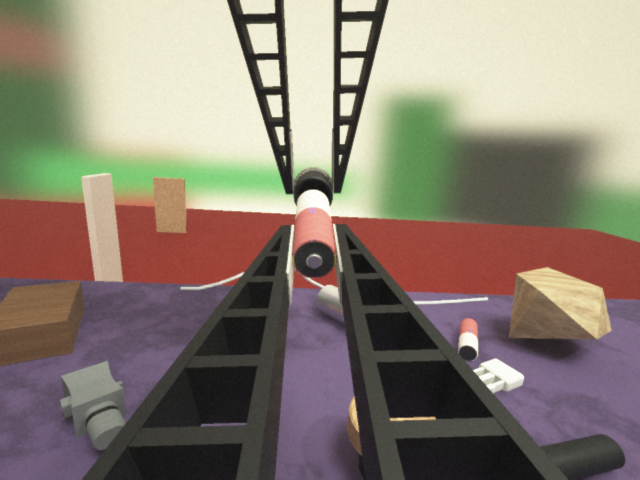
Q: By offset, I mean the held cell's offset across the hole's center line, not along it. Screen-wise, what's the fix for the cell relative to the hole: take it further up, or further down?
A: Take it further down on the screen.

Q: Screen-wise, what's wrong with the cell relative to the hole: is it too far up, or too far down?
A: It's too far up on the screen.

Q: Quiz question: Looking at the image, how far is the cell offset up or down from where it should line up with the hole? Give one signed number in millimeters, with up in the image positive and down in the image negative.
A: +2.9 mm

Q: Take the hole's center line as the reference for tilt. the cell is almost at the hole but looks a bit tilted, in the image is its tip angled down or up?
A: its tip is angled up.
